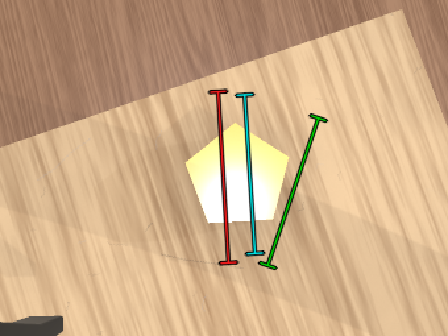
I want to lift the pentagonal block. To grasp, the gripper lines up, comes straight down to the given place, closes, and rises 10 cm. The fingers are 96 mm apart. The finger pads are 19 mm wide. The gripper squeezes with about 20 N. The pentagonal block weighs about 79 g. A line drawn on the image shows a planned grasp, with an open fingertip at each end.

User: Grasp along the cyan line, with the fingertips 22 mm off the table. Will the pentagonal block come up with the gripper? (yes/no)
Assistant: yes
